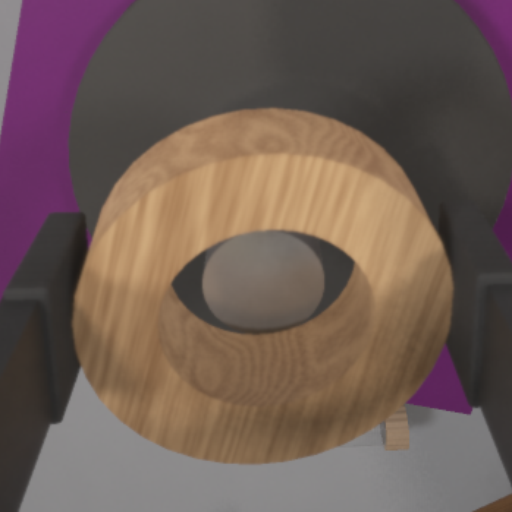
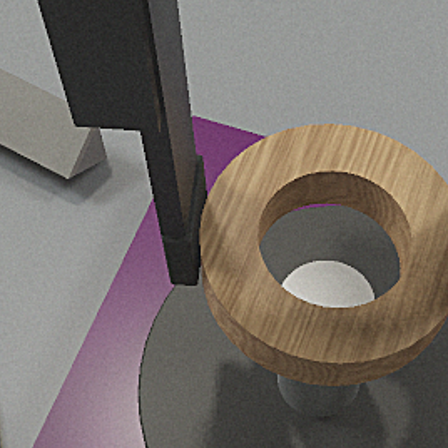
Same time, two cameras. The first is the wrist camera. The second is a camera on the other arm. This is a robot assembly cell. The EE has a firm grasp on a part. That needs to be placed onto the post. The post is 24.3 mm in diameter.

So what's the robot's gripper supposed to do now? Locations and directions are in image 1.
Swing the part's back end 3 degrees left and 3 degrees closer to the camera, pivoting on its leading end. Shift the part 8.4 mm farther from the camera. Then push it straight on.
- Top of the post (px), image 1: (263, 283)
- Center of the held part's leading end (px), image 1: (262, 258)
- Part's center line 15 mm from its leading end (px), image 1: (268, 321)
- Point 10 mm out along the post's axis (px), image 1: (264, 322)
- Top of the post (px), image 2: (326, 302)
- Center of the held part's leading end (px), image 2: (328, 266)
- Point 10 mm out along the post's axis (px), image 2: (328, 283)
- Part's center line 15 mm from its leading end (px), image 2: (335, 237)
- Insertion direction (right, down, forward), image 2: [-0.02, 0.42, 0.91]
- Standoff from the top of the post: 3.2 mm
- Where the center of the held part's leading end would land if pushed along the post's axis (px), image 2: (328, 273)
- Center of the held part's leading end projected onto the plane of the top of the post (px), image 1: (262, 247)
